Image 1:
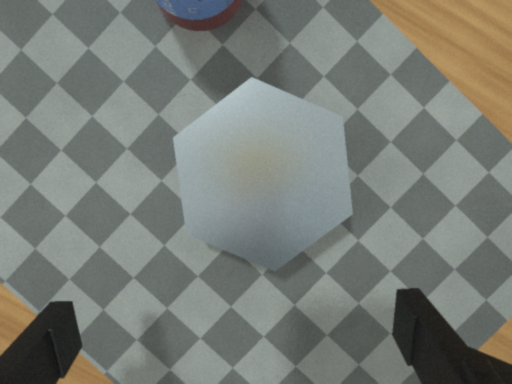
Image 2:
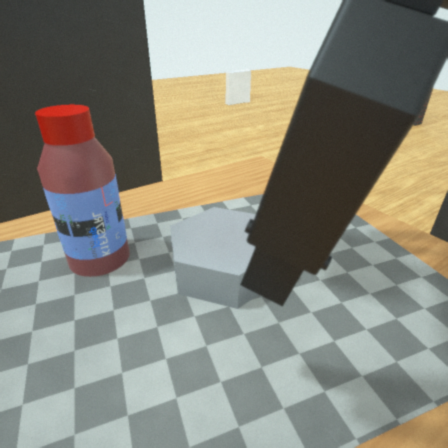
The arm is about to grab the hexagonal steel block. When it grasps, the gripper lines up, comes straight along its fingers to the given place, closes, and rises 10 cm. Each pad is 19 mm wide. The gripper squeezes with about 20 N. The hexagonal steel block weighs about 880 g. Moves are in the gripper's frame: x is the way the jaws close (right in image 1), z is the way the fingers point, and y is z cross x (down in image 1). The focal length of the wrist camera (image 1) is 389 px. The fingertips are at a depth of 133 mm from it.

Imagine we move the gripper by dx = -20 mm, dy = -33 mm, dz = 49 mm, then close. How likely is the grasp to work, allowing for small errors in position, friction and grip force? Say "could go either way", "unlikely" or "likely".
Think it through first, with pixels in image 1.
Open fingertips: (66, 189) and (315, 180)
Their height above the table: 18 mm
Way in: a finger hits the hexagonal steel block at (323, 209).
Answer: unlikely
